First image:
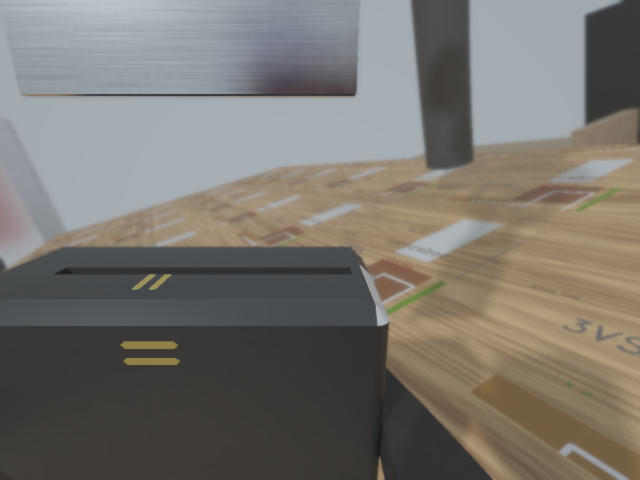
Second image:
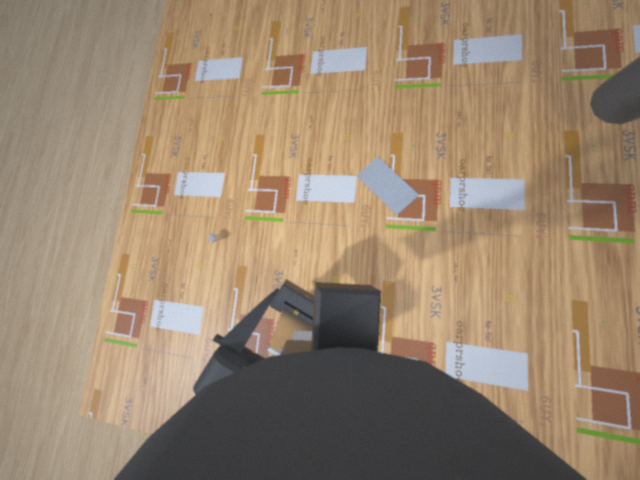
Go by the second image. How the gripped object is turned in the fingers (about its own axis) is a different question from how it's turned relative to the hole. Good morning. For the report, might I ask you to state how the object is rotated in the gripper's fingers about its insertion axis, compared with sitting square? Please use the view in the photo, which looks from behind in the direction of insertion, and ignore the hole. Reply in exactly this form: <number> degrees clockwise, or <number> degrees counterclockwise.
28 degrees clockwise
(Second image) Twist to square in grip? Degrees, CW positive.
-28°
